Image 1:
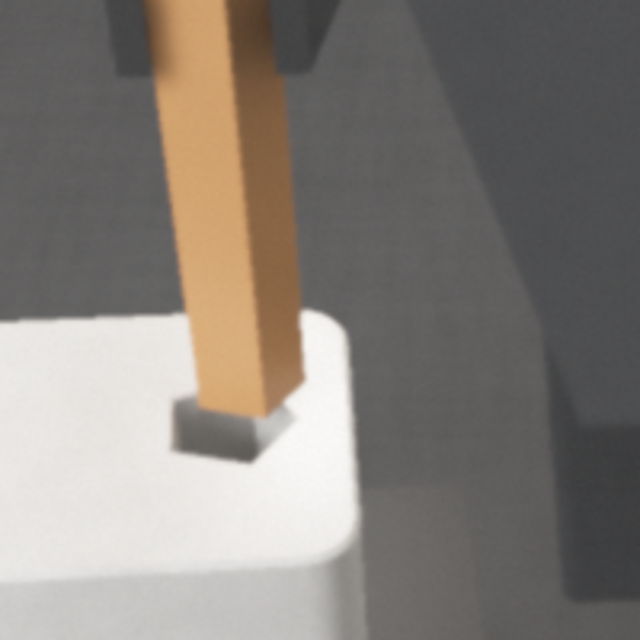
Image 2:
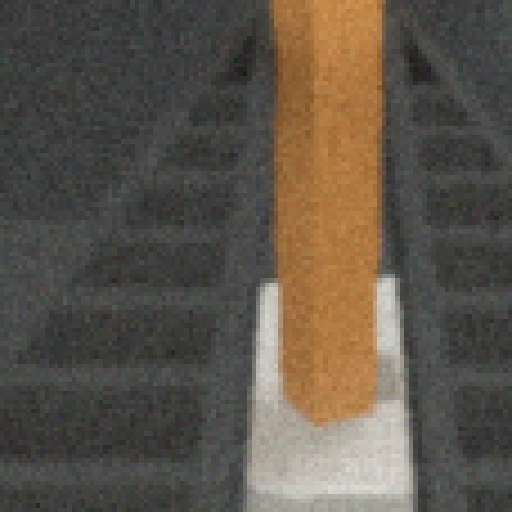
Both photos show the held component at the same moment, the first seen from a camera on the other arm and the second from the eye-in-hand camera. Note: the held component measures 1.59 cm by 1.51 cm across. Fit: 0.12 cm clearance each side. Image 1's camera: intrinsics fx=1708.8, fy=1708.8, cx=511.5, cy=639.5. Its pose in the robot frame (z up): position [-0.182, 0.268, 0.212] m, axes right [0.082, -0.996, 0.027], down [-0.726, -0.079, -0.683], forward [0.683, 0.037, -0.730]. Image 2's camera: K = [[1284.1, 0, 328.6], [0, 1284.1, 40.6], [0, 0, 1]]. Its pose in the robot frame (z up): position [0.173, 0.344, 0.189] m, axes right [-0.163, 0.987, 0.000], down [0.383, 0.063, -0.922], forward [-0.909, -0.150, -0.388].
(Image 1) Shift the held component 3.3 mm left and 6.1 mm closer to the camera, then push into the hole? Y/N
Yes. It's already straight, so go ahead.
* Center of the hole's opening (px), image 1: (229, 421)
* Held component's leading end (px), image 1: (248, 384)
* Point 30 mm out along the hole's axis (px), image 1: (207, 239)
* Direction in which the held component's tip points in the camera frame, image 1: [-0.03, 0.68, 0.73]
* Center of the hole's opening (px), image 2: (348, 375)
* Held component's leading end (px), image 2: (332, 393)
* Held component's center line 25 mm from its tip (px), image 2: (332, 259)
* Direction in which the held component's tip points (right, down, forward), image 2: [0.00, 0.92, 0.39]
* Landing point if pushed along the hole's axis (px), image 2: (332, 401)
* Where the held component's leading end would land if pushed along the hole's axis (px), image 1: (249, 392)
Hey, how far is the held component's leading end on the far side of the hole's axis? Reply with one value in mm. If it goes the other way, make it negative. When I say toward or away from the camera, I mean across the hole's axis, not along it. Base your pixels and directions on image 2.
-6.5
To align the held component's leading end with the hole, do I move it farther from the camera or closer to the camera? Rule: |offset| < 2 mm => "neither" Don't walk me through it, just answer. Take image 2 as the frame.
Farther
